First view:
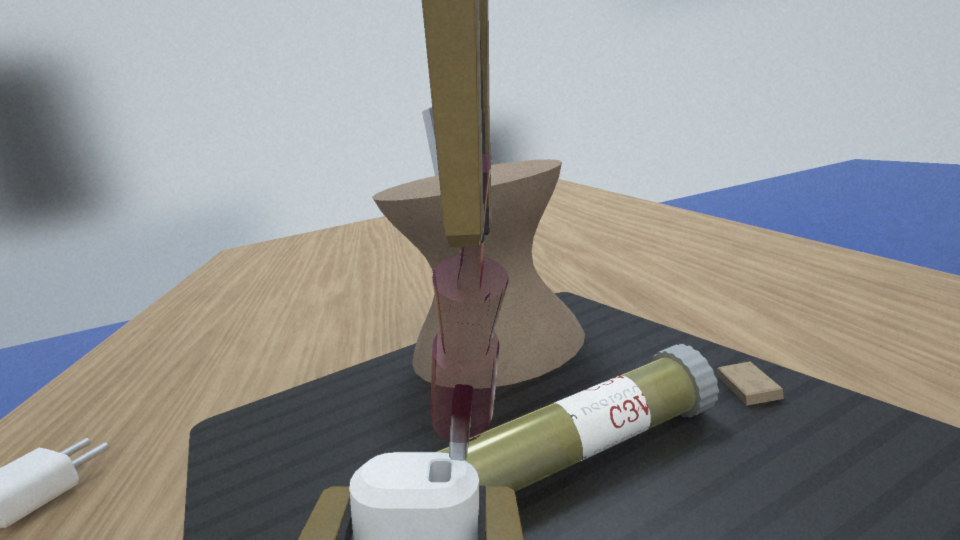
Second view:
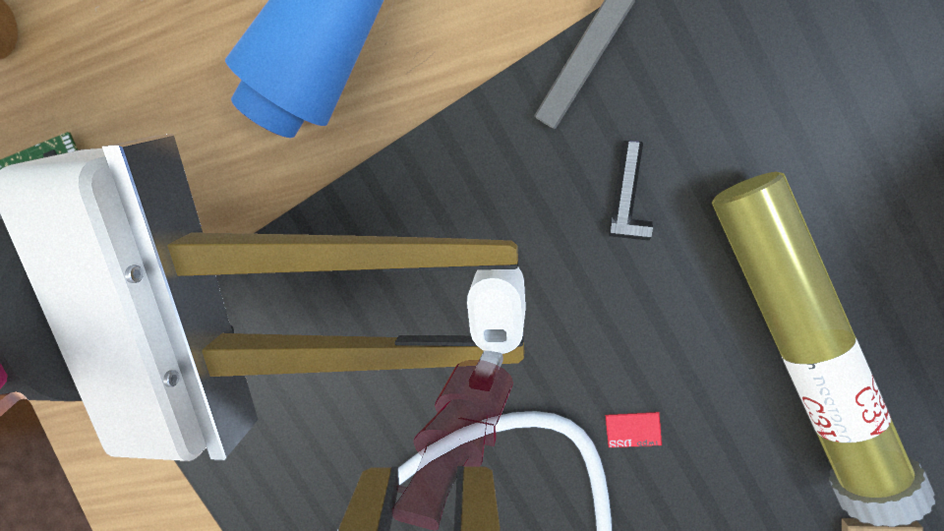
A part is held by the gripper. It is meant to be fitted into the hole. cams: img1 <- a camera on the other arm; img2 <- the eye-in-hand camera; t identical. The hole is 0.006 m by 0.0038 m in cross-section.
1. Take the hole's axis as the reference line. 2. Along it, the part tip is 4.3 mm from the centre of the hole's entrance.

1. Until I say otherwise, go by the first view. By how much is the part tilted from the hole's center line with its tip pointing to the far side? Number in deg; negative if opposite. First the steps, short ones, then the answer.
If it were straight, the part would be seen about 55° from end-on
It's seen about 45° from end-on
Its tail end leans 55 - 45 = 10° to the near side, so its tip points to the far side
Answer: 10
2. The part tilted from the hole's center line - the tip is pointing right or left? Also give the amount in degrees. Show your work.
Tip at [459, 449]
30 mm back along its center line: [469, 295]
If it were straight, that would be at [457, 280]
The difference has a component of 11.0 px right
At about 6.67 px/mm, that's 11.0 / 6.67 = 1.6 mm
Its tail end leans asin(1.6 / 30) = 3° that way, so its tip points left
Answer: 3 degrees left
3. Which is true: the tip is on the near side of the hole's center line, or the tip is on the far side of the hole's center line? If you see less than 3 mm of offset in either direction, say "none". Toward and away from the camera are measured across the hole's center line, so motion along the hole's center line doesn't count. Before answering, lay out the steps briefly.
The first view: tip at [459, 449], hole at [440, 470]
The second view: tip at [493, 356], hole at [495, 336]
Let g be the gap along the axis, d the offset away from the first view's camera, and s the offset to the right in the first view
s ≈ 3.3 mm
In the first view it looks 3.1 mm out along the axis: 0.8 g + 0.59 d - 0.01 s = 3.1
In the second view it looks 0.6 mm across the axis (right is positive): 0.95 d + 0.32 s = 0.6
Solving: g = 4.3 mm, d = -0.5 mm
Answer: none
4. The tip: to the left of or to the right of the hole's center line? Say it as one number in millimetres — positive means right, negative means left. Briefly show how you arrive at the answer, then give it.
Tip at [459, 449], hole at [440, 470]
Gap along the axis ≈ 4.3 mm
Pushed straight in, it lands at [459, 471]
Its miss has a component of 19.1 px right
Scale that way ≈ 5.81 px/mm
Offset = 19.1 / 5.81 = 3.3 mm
Answer: 3.3
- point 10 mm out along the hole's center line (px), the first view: [439, 419]
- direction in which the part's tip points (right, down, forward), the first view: [-0.07, 0.89, 0.45]
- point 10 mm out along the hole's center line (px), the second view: [490, 356]
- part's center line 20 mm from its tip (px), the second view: [468, 408]
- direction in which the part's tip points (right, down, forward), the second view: [0.32, -0.44, 0.84]
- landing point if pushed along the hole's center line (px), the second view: [495, 347]
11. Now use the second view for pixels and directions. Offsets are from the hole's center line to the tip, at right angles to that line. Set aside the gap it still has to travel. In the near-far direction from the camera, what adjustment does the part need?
Move it nearer the camera.
